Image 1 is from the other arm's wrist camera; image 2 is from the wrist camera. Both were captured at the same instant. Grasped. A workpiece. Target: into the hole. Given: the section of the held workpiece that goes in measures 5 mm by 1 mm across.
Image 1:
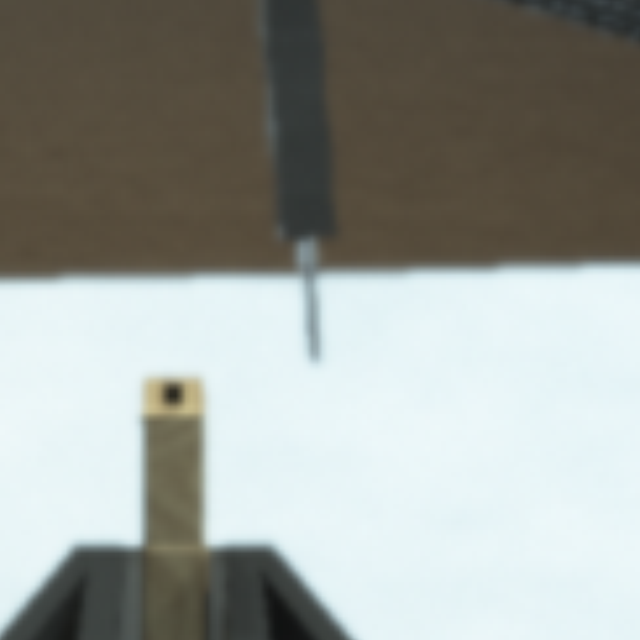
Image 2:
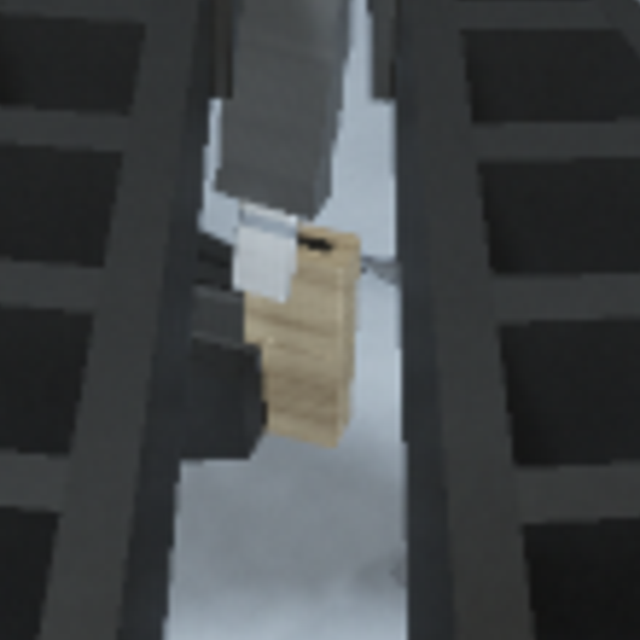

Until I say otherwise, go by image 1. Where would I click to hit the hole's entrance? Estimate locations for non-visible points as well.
[173, 394]

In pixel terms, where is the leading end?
[314, 356]

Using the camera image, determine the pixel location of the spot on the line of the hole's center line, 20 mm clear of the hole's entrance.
[173, 145]

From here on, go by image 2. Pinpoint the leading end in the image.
[259, 291]

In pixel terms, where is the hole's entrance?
[303, 241]

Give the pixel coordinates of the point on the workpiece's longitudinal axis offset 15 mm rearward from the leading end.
[277, 144]

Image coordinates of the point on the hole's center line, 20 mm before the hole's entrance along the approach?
[309, 58]

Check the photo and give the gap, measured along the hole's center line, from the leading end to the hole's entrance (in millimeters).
3

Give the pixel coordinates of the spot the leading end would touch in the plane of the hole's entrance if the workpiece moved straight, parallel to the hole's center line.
[259, 317]

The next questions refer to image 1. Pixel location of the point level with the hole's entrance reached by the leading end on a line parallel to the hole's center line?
[313, 392]

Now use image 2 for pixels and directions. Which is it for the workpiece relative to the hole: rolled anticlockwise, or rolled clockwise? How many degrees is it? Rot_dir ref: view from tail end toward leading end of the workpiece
1 degree clockwise

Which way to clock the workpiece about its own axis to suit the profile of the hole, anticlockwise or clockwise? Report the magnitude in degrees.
1 degree anticlockwise

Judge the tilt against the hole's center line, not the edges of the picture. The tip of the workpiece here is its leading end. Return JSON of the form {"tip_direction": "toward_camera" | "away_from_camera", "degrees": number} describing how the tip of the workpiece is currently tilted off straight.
{"tip_direction": "toward_camera", "degrees": 4}

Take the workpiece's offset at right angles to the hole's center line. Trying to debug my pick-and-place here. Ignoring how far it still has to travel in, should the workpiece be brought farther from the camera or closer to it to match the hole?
Farther

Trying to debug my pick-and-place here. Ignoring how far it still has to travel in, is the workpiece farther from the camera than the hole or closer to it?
Closer

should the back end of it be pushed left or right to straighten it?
left

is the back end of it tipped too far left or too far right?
right
